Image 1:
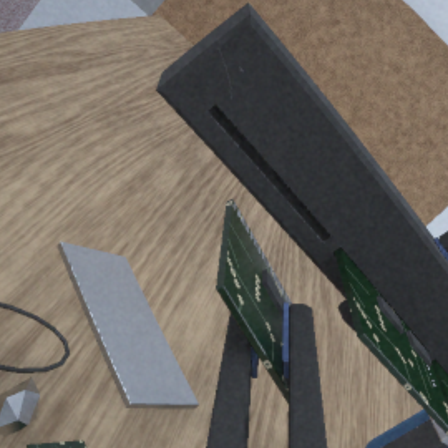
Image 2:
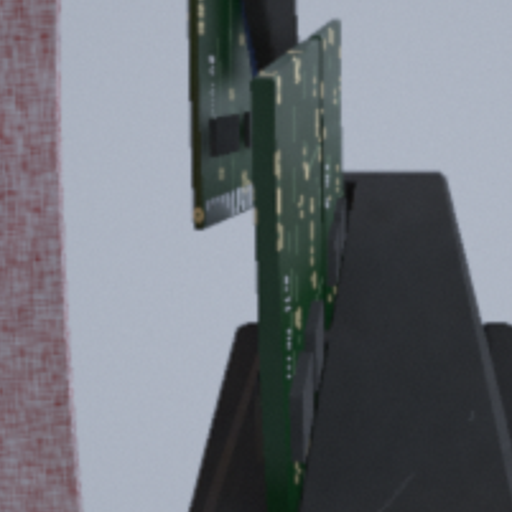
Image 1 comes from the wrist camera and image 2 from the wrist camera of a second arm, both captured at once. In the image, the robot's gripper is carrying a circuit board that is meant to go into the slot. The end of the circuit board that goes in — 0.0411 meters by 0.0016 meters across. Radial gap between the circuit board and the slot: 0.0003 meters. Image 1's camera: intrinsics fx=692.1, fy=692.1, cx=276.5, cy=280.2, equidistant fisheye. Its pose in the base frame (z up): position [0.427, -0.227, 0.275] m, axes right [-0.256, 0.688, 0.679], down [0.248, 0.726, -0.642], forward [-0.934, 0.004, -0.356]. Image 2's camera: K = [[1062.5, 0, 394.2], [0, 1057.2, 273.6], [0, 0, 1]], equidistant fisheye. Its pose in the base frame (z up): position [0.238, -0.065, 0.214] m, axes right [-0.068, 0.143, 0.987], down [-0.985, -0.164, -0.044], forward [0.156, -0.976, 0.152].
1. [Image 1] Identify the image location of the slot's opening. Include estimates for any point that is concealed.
(272, 176)

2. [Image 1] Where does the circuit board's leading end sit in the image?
(270, 272)

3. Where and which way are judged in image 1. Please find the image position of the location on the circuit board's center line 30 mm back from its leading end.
(272, 345)

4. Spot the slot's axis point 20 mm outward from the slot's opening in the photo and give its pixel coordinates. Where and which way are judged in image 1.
(278, 218)

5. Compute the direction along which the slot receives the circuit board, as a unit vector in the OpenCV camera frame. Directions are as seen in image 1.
[-0.07, -0.54, 0.84]

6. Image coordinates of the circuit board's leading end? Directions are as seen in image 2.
(247, 208)

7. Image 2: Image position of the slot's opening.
(345, 203)

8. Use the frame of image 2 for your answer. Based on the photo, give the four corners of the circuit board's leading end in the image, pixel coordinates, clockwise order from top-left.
(193, 230), (282, 191), (291, 191), (204, 230)

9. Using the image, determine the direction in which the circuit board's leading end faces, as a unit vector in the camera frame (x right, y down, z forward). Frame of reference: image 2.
[0.00, 0.98, 0.21]

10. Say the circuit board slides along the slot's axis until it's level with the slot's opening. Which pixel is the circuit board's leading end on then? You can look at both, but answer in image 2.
(248, 228)

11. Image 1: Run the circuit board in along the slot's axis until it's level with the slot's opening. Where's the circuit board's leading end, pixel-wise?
(270, 265)

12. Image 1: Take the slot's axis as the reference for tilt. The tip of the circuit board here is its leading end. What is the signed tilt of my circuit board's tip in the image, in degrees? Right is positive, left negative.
2°

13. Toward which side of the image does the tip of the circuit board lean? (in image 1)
Right

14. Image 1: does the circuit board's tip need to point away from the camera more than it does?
no

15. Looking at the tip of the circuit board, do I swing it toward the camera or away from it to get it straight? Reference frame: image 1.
Toward

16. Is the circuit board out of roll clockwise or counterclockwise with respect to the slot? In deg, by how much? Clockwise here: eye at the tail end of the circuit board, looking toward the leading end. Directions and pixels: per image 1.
clockwise, 12°

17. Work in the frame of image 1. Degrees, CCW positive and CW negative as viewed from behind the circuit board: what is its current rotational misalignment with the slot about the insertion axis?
-12°

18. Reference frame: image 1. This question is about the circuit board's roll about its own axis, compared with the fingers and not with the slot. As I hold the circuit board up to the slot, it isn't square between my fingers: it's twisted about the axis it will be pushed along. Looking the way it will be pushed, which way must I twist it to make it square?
Clockwise

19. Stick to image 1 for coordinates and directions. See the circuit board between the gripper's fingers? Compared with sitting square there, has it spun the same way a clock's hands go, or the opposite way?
It has spun the opposite way to a clock's hands, by 27°.

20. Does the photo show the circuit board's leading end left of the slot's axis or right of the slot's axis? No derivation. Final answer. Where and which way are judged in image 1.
left

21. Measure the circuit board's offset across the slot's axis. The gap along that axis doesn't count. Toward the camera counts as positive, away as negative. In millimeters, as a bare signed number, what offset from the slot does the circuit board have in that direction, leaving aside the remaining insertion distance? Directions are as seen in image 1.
-23

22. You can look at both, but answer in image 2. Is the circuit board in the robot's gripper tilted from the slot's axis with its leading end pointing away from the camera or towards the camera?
towards

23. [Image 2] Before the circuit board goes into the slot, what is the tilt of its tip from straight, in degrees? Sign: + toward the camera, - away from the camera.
+4°
